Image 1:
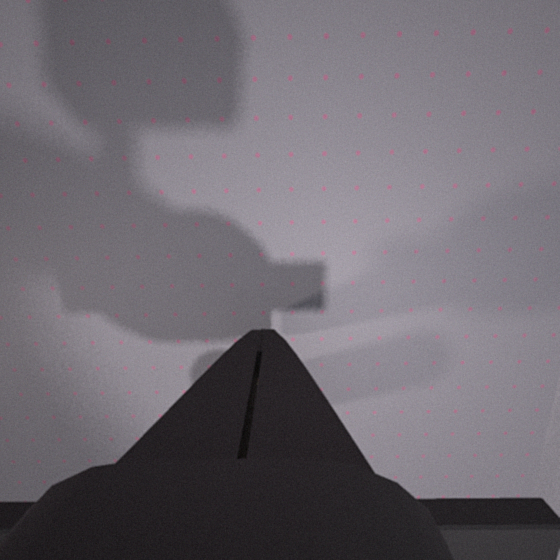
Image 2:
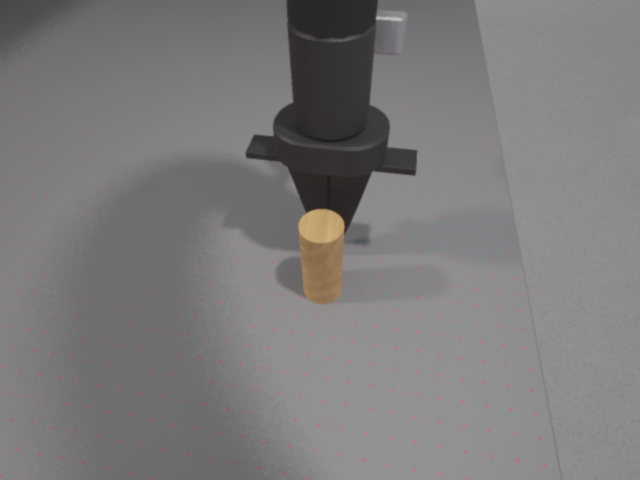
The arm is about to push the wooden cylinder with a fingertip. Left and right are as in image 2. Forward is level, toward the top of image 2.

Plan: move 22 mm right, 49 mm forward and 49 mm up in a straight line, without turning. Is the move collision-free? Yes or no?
Yes
